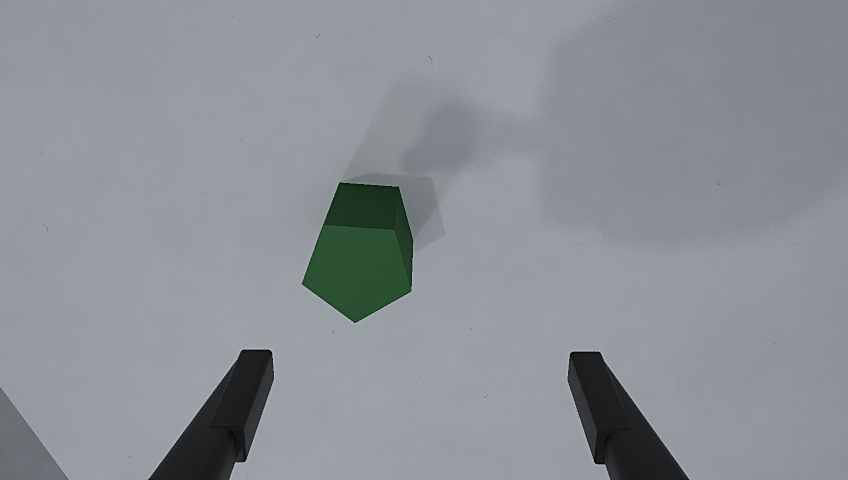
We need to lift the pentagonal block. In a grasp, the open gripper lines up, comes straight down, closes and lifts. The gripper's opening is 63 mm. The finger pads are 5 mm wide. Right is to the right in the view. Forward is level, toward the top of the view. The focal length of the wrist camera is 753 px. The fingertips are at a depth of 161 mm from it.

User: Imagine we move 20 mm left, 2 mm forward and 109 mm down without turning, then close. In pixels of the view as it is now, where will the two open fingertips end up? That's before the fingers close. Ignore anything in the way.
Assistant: [274, 197] and [455, 198]

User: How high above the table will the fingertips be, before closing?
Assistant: 13 mm

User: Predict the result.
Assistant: It's held firmly, and lifts cleanly.
